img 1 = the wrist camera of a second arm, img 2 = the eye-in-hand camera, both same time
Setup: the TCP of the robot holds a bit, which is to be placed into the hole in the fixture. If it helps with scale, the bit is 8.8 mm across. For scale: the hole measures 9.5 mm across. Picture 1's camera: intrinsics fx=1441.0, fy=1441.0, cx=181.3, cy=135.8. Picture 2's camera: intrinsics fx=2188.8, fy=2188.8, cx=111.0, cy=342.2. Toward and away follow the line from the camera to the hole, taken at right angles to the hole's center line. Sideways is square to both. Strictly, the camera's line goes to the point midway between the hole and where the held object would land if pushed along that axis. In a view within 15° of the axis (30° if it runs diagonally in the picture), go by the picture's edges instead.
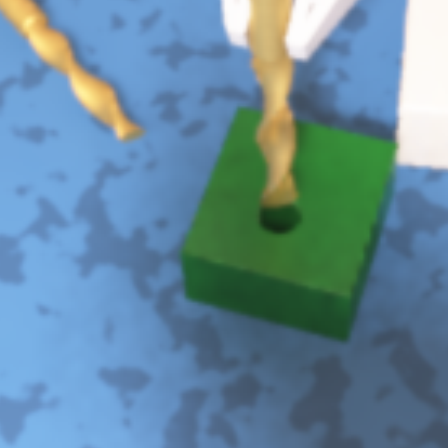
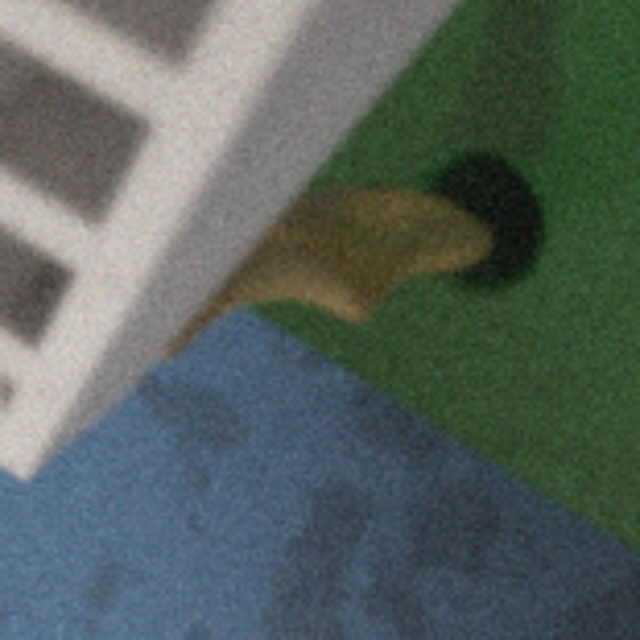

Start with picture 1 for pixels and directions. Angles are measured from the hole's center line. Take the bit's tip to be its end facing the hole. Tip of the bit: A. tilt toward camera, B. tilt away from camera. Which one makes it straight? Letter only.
B
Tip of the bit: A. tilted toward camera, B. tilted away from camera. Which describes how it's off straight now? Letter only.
A
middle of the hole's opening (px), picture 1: x=279, y=214
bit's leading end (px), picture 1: x=278, y=199
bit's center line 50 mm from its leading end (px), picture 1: x=271, y=36
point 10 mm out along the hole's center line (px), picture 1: x=278, y=191
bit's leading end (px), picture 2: x=434, y=240
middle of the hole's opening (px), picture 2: x=478, y=222
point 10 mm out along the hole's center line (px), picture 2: x=413, y=253
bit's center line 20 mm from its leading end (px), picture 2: x=285, y=263
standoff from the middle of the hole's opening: 6.5 mm
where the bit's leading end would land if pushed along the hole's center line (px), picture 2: x=476, y=221
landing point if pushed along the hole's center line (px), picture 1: x=278, y=214
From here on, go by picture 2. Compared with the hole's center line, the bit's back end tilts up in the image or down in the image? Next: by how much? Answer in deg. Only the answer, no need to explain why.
up, 8 deg
